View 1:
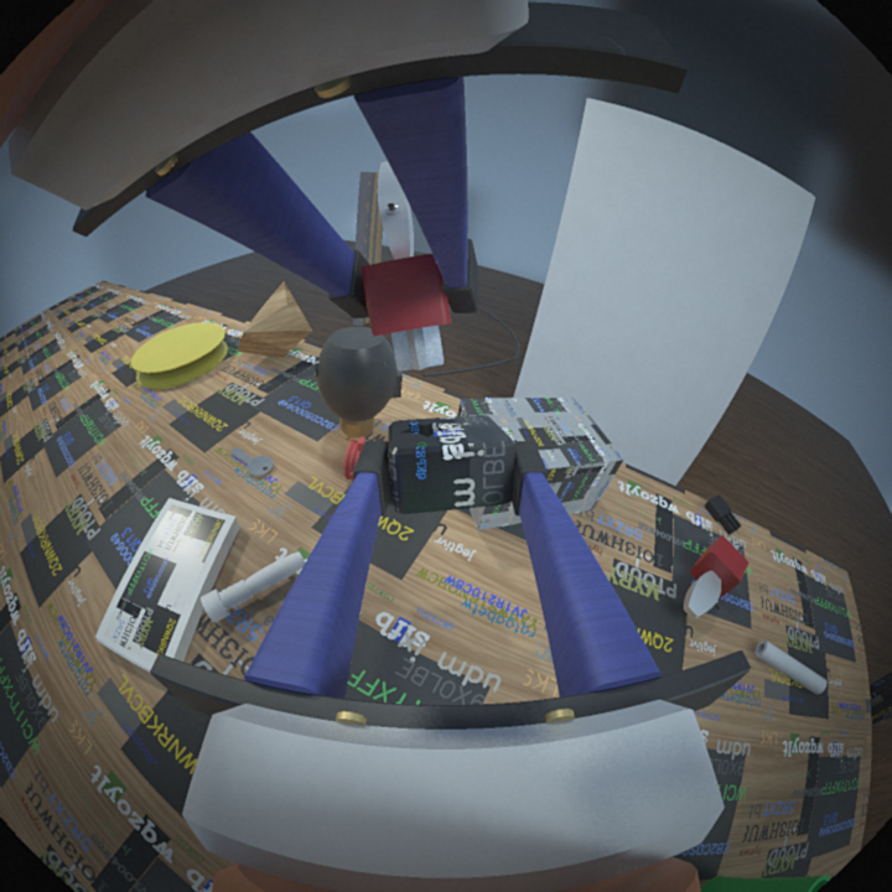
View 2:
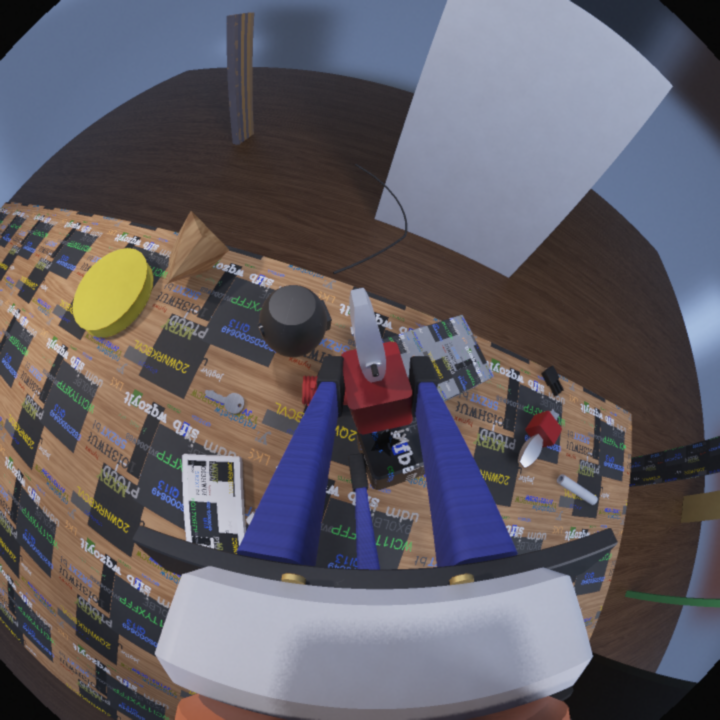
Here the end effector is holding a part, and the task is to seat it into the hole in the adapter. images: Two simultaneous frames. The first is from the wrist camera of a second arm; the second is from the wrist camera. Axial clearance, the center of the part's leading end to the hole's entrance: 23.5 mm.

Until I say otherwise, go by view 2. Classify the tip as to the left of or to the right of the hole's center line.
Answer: Left

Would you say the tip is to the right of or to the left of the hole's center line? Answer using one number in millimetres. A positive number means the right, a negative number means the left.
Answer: -2.2

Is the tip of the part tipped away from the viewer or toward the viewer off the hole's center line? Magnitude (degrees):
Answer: 3 degrees away

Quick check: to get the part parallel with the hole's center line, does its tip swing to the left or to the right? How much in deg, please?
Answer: 7 degrees left

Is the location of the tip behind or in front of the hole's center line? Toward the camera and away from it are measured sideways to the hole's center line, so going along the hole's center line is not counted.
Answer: Behind

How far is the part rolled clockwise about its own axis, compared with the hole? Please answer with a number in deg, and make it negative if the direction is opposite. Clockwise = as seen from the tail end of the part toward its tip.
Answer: 9

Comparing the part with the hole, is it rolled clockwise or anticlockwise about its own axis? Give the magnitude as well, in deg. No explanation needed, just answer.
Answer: 9 degrees clockwise

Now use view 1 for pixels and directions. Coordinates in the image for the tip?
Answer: x=421, y=366

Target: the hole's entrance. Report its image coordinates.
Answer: x=425, y=428

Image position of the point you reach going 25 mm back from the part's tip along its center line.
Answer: x=410, y=303

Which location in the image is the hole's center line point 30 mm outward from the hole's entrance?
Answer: x=422, y=351

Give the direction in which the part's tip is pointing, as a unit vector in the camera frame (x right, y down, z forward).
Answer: [0.15, 0.93, 0.35]

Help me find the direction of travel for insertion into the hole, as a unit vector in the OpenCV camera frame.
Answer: [0.02, 0.94, 0.34]

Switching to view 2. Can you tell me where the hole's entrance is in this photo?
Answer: x=384, y=441

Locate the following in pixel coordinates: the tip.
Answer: x=382, y=415

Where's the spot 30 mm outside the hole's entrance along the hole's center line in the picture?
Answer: x=386, y=417

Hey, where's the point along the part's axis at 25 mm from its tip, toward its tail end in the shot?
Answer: x=377, y=391

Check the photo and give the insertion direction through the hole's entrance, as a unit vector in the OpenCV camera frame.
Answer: [0.03, 0.66, 0.75]

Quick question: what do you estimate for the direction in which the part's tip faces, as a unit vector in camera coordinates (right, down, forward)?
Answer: [0.16, 0.63, 0.76]

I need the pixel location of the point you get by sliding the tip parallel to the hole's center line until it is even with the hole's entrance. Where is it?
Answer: x=381, y=434

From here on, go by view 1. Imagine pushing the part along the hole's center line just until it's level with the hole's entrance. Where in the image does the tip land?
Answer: x=423, y=424
